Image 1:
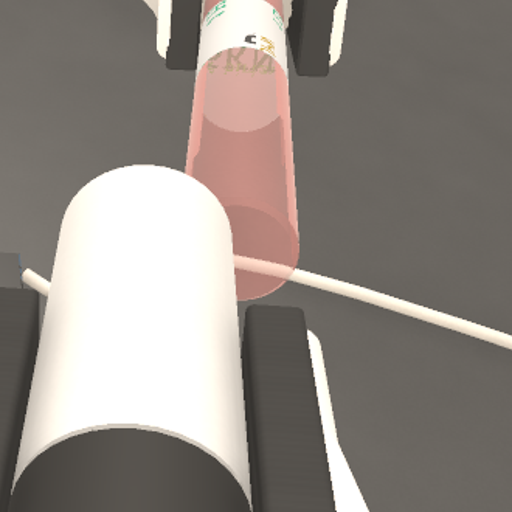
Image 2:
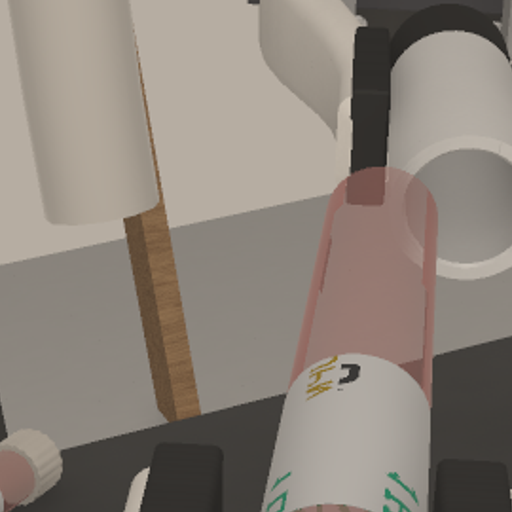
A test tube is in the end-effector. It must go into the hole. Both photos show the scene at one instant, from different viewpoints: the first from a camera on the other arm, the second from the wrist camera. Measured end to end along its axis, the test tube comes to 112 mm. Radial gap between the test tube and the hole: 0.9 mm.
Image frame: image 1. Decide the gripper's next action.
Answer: Swing the test tube's rear end 3° left, pivoting on its tip. Move the test tube 12.2 mm left and 2.4 mm to the near side. Then slide it straight in.
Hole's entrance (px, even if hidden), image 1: (145, 240)
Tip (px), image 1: (237, 253)
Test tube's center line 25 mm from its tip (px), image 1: (239, 168)
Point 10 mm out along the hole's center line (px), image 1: (147, 204)
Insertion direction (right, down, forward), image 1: [-0.11, 0.45, -0.89]
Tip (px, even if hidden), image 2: (382, 215)
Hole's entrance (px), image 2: (467, 209)
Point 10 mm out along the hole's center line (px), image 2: (471, 238)
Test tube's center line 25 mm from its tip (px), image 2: (372, 293)
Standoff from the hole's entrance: 0.6 mm
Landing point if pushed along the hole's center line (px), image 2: (382, 214)
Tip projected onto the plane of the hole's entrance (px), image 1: (237, 255)
